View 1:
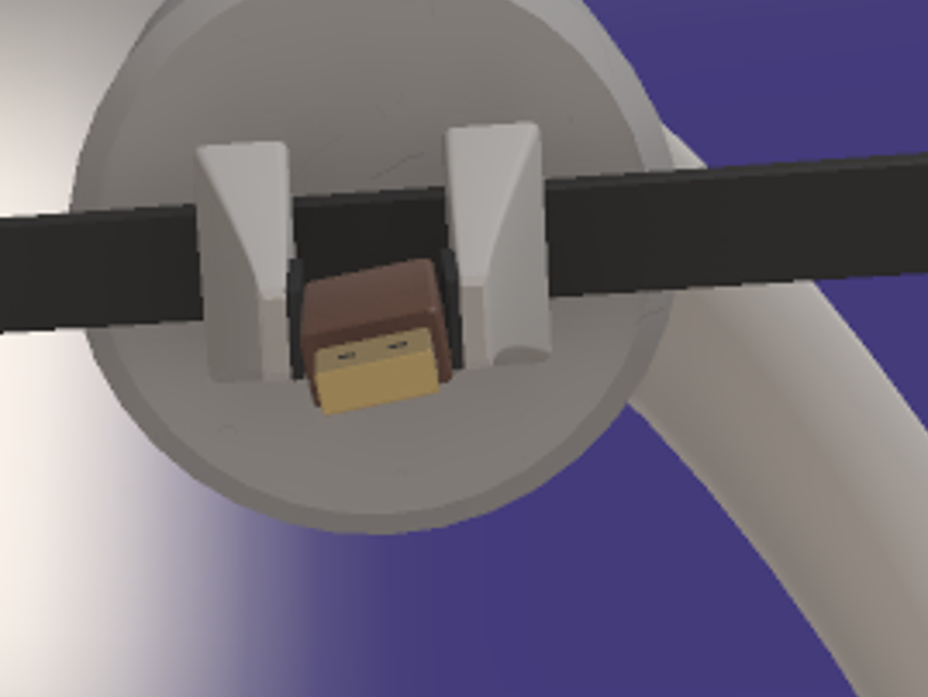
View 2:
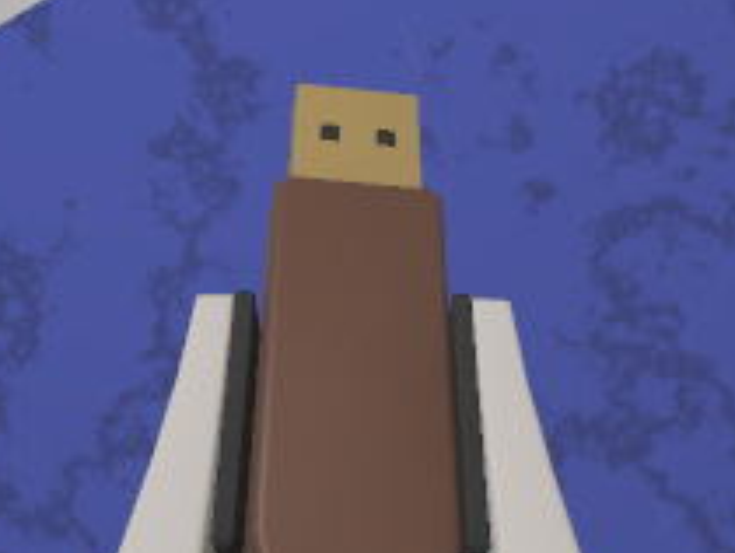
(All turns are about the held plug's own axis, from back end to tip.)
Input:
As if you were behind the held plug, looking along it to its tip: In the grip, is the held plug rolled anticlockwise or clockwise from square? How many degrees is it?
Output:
8 degrees clockwise
